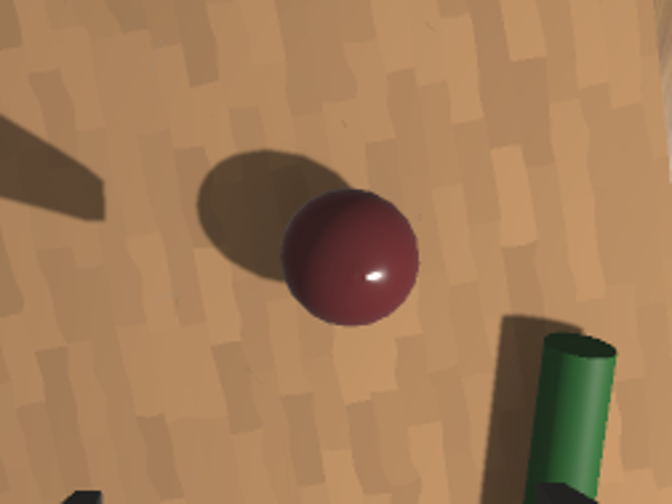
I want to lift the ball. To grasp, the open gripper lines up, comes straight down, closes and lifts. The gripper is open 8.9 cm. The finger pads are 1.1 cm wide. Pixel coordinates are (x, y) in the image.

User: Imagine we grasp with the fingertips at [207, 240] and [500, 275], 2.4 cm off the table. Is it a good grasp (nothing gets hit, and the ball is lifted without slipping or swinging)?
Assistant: Yes
